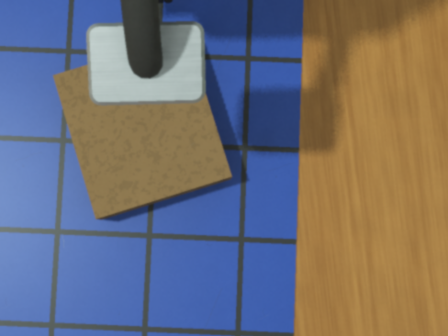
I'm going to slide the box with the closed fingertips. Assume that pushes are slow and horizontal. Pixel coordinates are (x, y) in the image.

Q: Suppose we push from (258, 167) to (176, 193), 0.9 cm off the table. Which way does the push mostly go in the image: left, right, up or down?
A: left

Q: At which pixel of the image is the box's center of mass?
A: (143, 128)

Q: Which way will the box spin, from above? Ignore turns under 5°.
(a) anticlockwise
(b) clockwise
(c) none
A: b
